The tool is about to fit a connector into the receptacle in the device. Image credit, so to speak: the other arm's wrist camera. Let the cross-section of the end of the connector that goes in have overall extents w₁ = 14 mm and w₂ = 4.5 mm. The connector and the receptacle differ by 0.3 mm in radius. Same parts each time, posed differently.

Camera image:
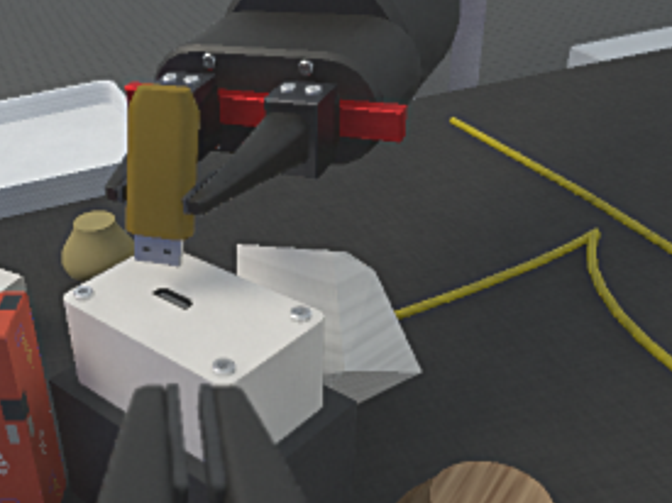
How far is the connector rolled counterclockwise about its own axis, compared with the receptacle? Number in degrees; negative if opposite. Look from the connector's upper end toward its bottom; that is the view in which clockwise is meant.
+29
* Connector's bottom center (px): x=158, y=261
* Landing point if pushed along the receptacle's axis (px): x=161, y=288

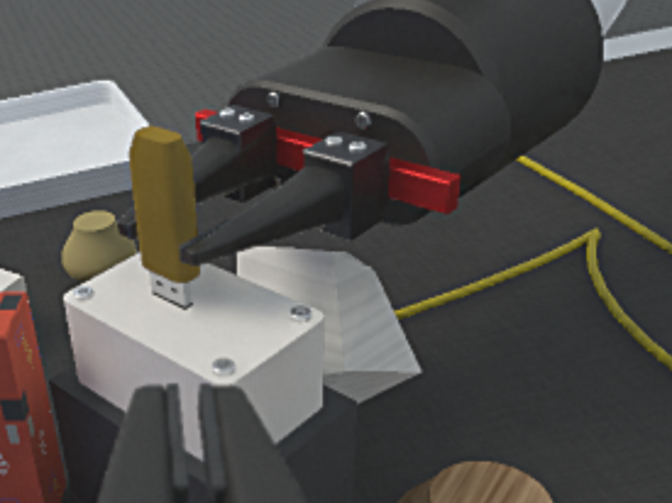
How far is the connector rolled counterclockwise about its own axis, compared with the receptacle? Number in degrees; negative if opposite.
0
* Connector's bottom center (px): x=173, y=295
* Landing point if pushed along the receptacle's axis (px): x=173, y=297

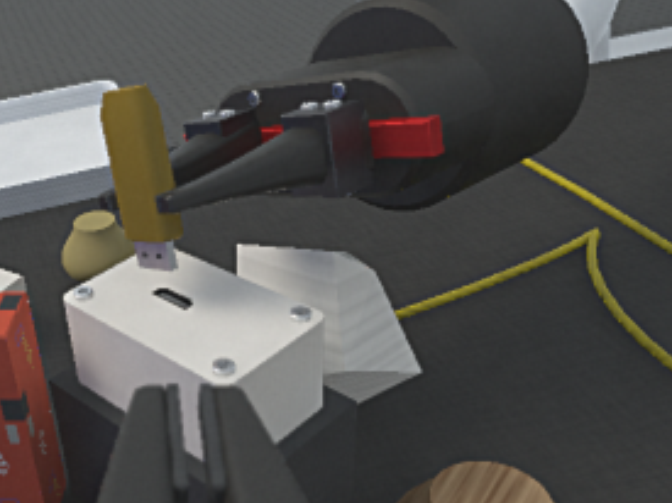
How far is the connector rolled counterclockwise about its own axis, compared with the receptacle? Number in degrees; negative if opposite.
0
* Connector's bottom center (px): x=160, y=267
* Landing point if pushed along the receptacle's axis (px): x=164, y=303

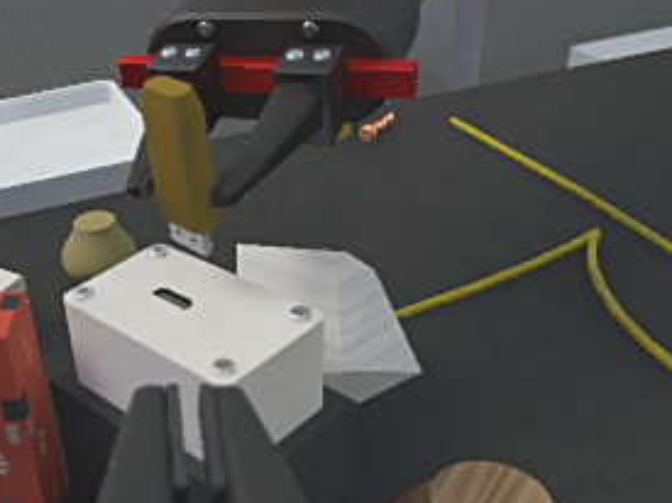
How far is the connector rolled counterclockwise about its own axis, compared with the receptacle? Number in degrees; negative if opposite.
-3
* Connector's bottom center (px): x=193, y=244
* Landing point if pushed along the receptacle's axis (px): x=197, y=284
